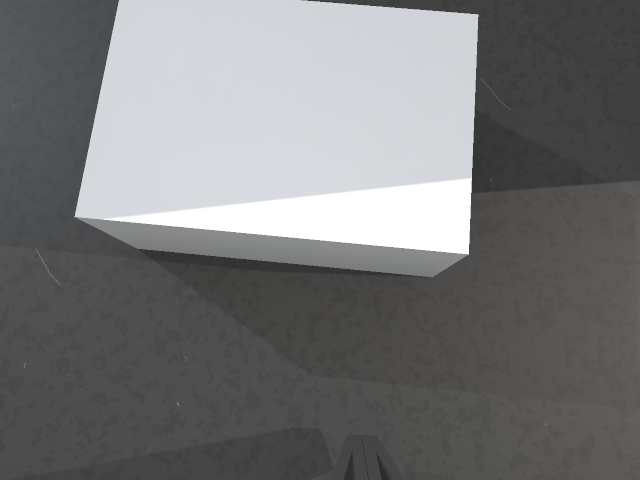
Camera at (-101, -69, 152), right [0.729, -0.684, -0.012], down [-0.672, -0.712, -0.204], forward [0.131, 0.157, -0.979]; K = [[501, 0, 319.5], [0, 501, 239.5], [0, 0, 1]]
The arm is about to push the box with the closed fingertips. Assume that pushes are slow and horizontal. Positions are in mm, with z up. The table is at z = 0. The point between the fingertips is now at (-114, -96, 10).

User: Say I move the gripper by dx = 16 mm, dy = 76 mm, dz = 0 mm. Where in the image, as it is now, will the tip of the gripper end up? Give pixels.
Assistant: (219, 215)

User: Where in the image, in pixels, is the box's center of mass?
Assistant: (290, 143)

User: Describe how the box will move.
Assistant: It slides, and turns clockwise by about 20° (seen from above).
